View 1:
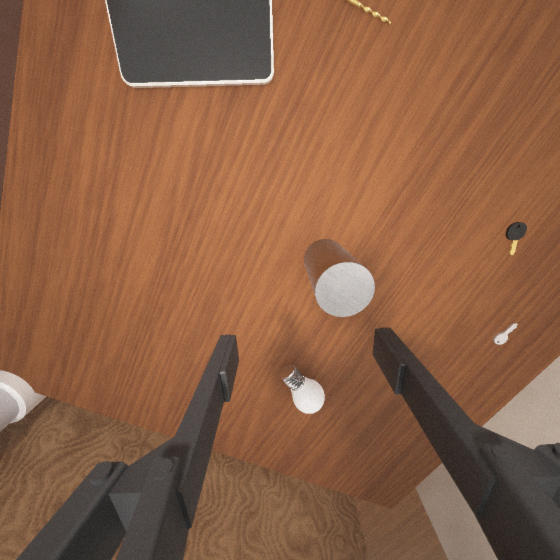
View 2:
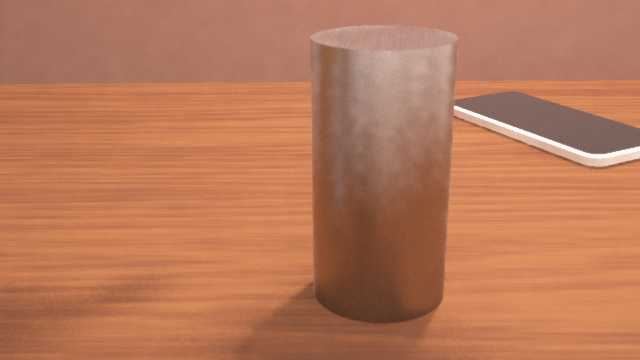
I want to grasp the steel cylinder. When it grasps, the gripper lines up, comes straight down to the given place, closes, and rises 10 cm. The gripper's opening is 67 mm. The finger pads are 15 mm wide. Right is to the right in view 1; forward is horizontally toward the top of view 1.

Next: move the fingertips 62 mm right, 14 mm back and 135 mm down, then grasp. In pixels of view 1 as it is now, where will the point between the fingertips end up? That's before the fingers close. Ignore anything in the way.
(351, 277)

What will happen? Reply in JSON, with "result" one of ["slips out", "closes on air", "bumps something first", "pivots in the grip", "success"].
{"result": "bumps something first"}

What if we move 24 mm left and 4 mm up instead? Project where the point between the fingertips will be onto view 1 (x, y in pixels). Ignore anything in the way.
(255, 351)

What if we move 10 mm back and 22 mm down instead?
(300, 337)

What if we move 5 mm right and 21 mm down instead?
(310, 322)

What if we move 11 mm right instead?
(327, 344)

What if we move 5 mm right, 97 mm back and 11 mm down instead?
(305, 455)

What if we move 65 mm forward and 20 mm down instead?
(306, 204)

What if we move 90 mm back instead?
(300, 465)

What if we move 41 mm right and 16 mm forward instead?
(393, 315)
